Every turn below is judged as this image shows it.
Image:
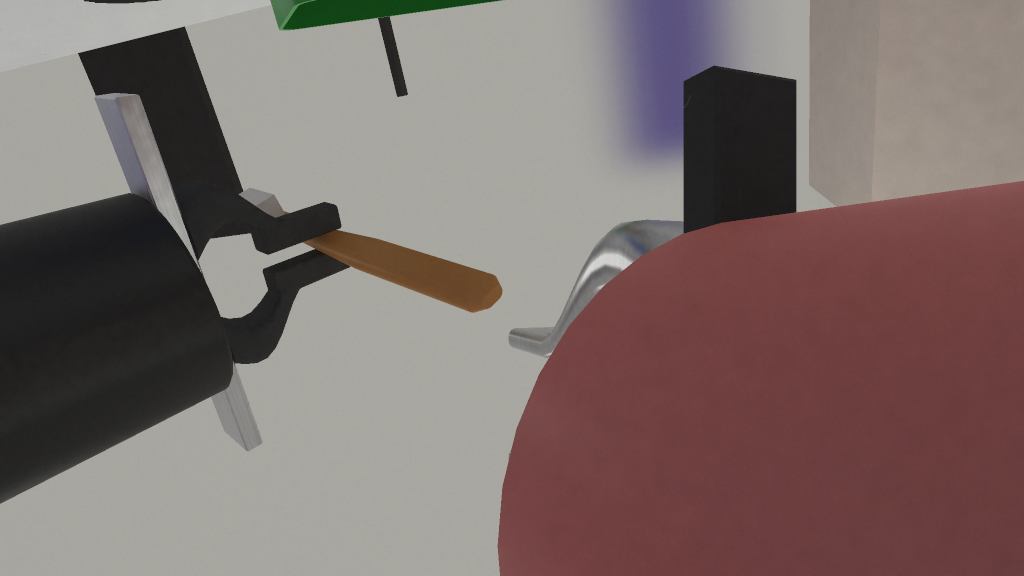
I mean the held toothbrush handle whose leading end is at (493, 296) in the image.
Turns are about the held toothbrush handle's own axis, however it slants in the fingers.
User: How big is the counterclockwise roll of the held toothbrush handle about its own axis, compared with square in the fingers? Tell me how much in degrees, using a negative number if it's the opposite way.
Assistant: 15
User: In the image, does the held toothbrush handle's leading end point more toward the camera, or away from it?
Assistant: toward
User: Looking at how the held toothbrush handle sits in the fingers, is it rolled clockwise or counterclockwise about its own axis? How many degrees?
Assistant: counterclockwise, 15°
